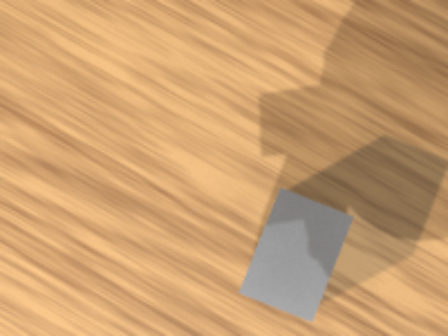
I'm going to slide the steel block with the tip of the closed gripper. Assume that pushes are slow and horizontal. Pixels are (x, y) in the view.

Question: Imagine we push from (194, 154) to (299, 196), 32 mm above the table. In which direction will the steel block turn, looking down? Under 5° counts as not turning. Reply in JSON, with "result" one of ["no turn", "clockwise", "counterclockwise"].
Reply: {"result": "clockwise"}
